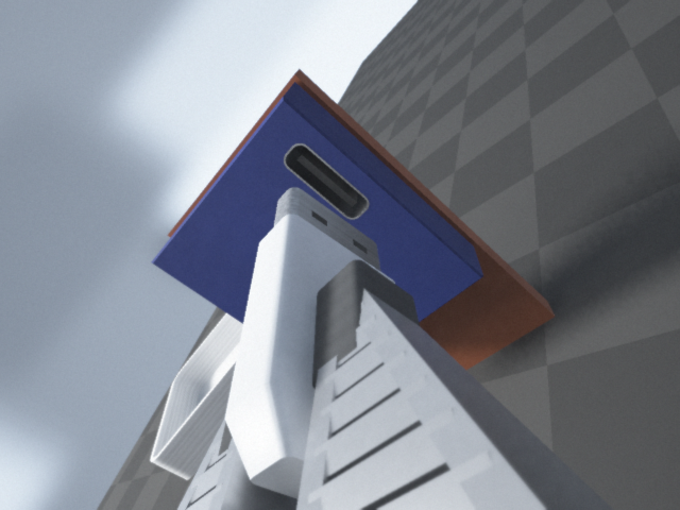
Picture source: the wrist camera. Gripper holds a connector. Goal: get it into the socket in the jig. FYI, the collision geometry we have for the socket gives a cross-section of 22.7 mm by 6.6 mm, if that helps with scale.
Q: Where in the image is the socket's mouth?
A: [327, 183]
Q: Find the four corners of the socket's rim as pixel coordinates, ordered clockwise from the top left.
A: [299, 141], [371, 203], [352, 220], [281, 161]
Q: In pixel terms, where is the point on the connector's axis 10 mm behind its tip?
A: [329, 258]
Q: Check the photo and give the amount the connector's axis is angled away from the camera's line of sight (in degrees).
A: 34°
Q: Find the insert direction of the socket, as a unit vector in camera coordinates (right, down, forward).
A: [0.08, -0.54, 0.84]
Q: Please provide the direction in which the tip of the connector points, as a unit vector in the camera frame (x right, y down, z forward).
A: [-0.03, -0.62, 0.79]
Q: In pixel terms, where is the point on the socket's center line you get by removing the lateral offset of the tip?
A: [314, 230]
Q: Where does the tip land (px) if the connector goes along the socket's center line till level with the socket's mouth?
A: [339, 179]
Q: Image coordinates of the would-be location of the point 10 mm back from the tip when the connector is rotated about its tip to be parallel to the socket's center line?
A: [323, 253]
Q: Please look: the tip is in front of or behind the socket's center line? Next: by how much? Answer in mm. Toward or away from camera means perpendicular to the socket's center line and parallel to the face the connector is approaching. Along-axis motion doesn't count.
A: In front, 1.7 mm
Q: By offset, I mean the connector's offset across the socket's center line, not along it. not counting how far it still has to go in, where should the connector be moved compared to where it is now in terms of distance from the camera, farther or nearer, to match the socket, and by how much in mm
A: farther, 1.7 mm
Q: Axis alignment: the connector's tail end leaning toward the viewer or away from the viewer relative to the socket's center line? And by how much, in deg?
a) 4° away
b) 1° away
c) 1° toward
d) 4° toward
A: a
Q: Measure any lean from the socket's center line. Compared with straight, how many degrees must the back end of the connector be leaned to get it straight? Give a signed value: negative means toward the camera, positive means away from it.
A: -4°
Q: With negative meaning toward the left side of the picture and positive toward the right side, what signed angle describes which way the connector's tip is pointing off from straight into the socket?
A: -7°
